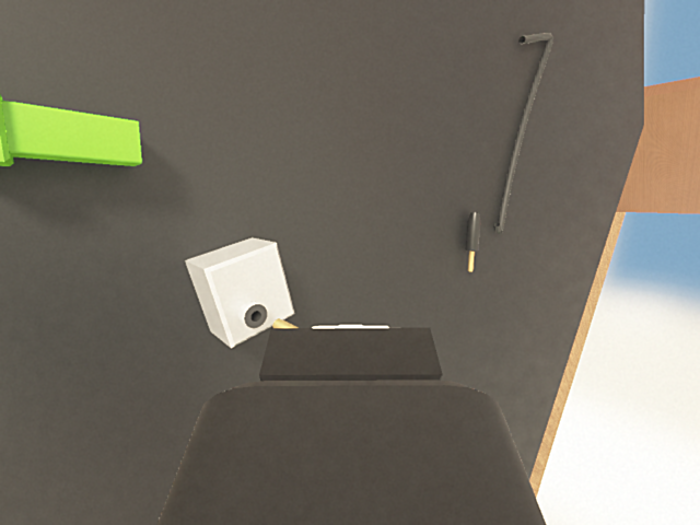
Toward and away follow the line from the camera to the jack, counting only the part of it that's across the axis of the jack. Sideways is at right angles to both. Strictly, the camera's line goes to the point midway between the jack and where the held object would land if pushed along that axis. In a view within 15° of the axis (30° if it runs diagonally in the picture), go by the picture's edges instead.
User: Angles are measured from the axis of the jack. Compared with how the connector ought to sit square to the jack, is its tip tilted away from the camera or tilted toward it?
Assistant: Toward it
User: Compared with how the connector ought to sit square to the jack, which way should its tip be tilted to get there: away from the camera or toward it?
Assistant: Away from the camera
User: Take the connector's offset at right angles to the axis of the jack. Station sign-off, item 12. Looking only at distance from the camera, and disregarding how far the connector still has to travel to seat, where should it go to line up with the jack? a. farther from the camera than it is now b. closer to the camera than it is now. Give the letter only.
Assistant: b
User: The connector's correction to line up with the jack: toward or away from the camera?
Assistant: Toward
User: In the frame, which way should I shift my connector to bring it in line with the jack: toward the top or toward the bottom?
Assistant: bottom
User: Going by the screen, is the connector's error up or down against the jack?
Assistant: The error is up on the screen.
